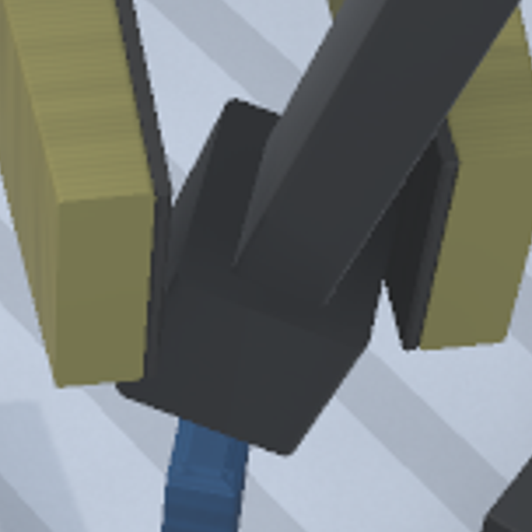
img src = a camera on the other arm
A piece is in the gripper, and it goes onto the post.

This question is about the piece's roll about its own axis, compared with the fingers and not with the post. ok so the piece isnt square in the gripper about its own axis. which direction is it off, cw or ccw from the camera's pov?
cw
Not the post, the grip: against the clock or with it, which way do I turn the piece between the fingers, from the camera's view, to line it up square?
against
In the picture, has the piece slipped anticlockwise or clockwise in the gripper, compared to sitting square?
clockwise
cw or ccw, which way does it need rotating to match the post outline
ccw
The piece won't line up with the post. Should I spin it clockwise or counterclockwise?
Spin it 2.4° counterclockwise.
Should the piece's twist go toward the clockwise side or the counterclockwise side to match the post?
counterclockwise
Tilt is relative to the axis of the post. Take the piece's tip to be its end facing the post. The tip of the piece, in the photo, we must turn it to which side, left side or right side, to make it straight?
right
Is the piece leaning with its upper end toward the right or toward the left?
Its upper end is leaning toward the right.
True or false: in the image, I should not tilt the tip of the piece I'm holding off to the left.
True
